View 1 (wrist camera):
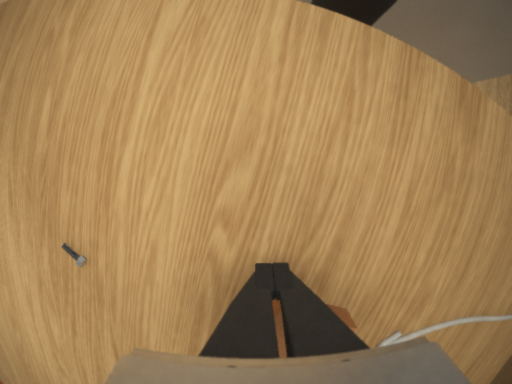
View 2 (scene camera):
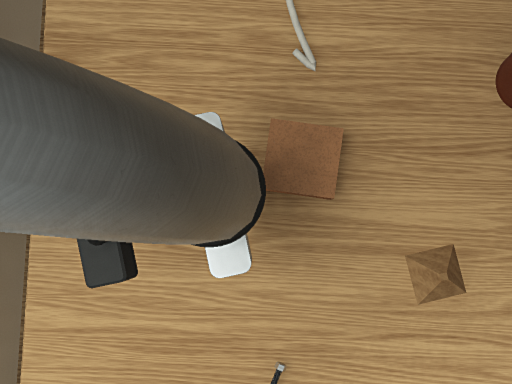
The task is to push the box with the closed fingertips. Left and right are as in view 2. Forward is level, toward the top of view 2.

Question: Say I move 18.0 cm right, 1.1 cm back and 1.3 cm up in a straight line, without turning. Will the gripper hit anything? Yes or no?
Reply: No
